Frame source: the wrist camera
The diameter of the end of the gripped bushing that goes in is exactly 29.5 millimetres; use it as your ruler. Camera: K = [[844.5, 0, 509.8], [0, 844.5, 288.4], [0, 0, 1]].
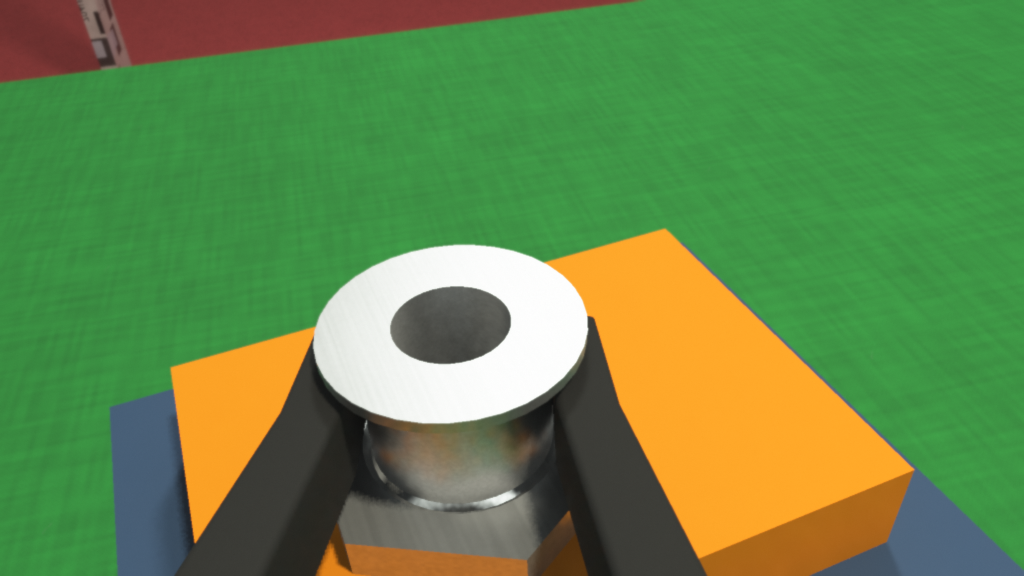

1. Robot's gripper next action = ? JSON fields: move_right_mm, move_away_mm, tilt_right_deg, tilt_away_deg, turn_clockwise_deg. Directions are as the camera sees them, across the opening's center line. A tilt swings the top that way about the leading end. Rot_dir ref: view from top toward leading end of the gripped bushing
{"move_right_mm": 0.0, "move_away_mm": -0.1, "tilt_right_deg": 0, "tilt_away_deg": 0, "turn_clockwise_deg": 0}
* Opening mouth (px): (462, 431)
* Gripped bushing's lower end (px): (462, 430)
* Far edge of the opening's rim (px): (455, 369)
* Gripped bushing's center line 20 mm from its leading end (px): (452, 337)
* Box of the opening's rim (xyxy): [370, 368, 554, 507]
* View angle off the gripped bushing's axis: 43.3°
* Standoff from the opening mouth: 0 mm
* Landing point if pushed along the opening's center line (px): (462, 431)
